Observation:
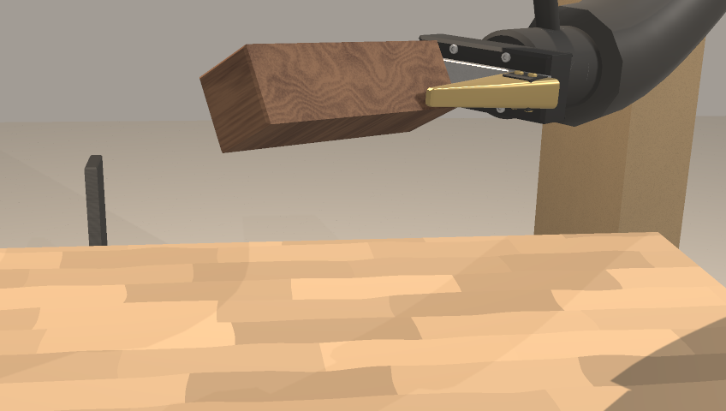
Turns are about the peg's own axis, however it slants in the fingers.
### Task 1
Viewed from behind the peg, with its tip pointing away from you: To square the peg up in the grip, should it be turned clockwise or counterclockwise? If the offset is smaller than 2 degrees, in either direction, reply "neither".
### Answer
counterclockwise
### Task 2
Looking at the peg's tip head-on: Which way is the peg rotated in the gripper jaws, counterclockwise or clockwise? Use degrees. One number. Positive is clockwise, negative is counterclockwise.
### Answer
-31
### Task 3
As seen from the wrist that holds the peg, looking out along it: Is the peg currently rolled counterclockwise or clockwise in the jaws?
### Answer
clockwise
